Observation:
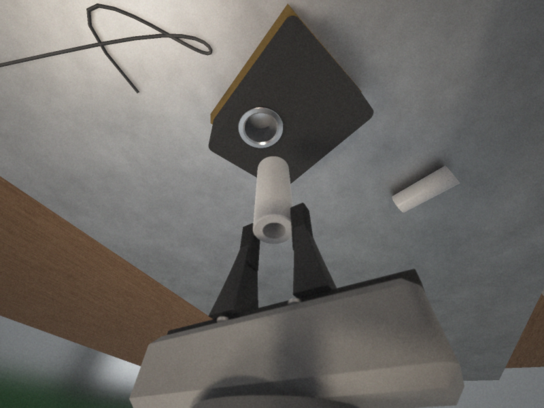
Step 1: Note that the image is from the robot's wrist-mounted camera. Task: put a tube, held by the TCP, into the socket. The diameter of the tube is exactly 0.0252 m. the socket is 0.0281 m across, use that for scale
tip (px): [273, 170]
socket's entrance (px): [260, 129]
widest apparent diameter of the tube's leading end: 31 px
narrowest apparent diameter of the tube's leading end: 27 px
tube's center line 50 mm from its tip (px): [273, 211]
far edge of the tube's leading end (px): [273, 182]
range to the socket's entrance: 21.4 cm
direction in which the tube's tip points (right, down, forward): [0.00, -0.65, 0.76]
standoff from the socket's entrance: 37.4 mm
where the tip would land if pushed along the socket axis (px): [270, 143]
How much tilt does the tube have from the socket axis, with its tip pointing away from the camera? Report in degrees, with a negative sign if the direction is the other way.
8.7
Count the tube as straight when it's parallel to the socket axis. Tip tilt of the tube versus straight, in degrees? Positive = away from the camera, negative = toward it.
+8.7°
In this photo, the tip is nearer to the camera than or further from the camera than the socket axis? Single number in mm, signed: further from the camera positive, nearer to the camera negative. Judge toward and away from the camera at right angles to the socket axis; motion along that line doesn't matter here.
14.7
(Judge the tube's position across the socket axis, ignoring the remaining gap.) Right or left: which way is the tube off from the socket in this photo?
It's off to the right.
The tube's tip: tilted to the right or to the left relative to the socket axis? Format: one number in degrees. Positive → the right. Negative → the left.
2.6
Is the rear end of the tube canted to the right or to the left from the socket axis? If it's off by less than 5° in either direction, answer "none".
none
